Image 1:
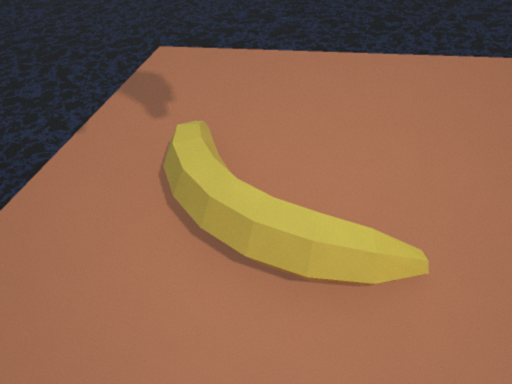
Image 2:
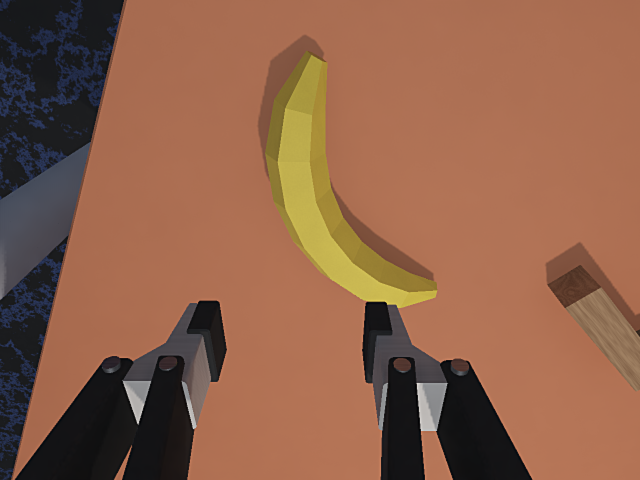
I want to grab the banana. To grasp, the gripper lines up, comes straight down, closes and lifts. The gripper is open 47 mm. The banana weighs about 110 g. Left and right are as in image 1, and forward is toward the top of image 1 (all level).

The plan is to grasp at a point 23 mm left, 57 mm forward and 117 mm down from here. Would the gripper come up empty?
Yes.
